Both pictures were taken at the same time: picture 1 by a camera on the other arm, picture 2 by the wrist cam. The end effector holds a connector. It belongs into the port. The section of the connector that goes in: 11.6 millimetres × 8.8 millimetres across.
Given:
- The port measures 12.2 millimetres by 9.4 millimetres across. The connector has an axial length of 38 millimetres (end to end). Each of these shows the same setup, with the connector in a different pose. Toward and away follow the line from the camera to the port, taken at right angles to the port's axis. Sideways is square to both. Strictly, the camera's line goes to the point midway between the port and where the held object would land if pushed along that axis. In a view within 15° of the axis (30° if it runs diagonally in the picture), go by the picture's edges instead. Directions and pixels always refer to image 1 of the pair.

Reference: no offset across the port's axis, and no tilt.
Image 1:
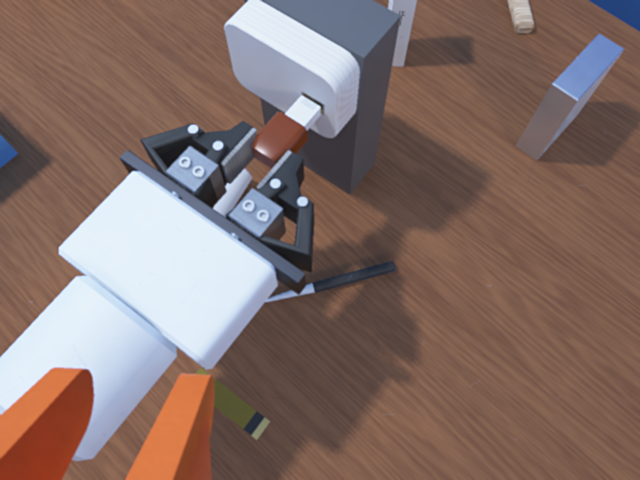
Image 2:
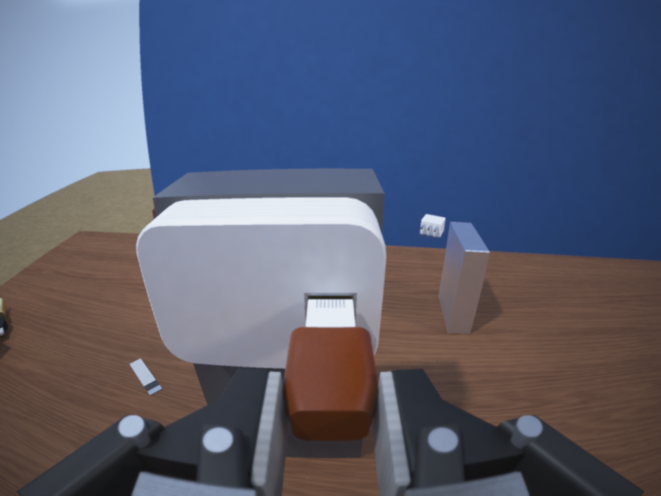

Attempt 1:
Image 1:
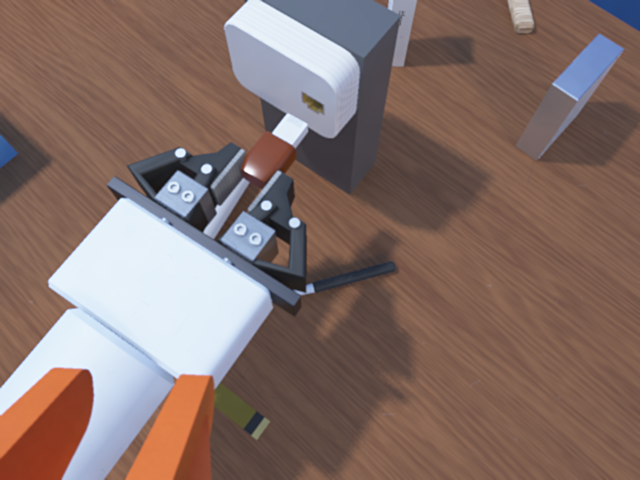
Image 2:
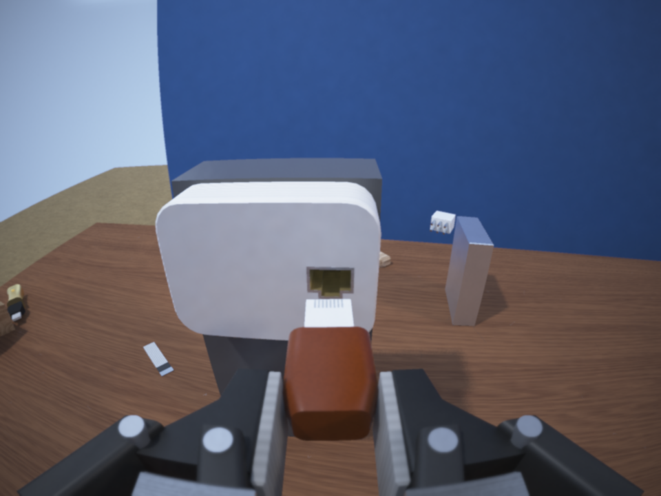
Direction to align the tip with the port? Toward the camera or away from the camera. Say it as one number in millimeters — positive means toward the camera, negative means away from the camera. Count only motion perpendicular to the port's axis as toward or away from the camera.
1.3

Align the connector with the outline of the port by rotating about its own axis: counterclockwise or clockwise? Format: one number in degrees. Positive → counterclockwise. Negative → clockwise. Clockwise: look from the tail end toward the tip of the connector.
0
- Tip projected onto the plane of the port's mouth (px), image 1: [313, 105]
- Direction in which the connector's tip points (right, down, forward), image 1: [0.54, -0.78, 0.32]

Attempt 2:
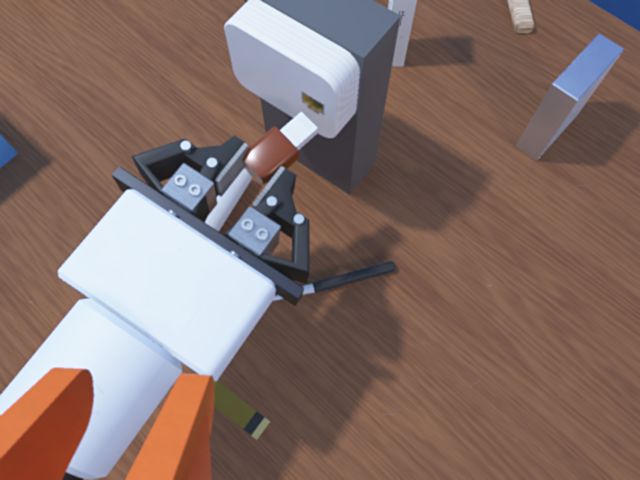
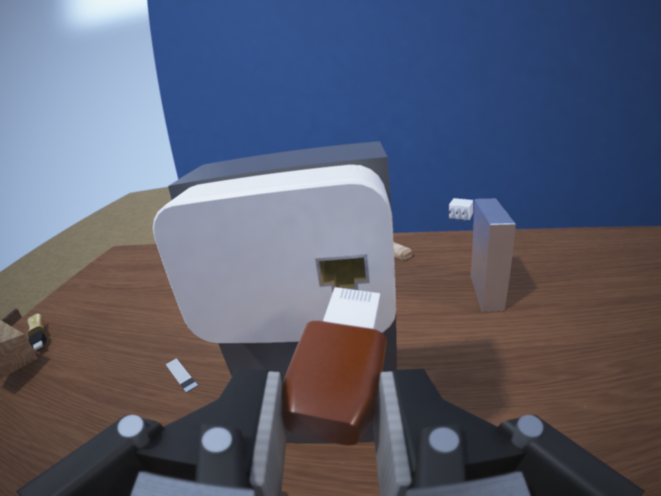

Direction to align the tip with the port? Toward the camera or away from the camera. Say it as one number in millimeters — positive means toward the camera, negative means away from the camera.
2.9

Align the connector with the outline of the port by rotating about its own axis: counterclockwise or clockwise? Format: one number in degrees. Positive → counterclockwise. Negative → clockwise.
7
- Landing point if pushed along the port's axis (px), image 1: [318, 112]
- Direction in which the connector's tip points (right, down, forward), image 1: [0.73, -0.67, 0.15]

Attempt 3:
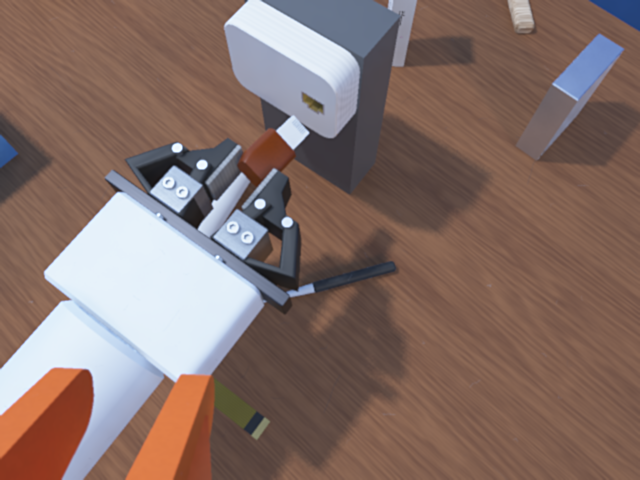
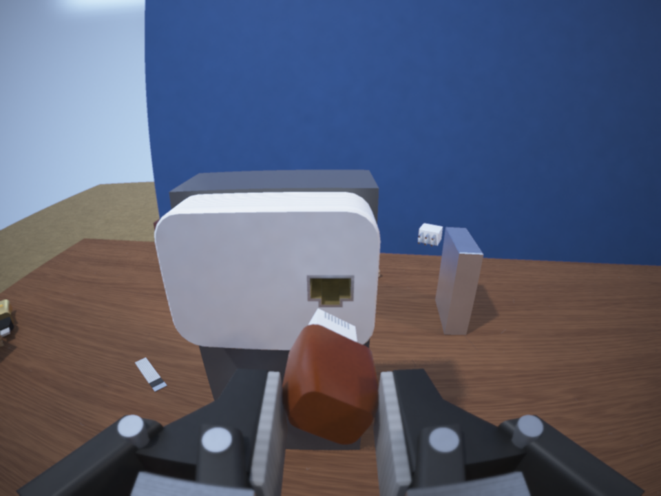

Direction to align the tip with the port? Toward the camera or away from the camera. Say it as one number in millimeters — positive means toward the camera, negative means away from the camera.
4.7

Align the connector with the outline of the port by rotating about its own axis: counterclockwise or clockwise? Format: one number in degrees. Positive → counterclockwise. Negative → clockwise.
29
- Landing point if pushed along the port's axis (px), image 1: [313, 109]
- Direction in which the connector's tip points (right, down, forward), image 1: [0.58, -0.68, 0.44]
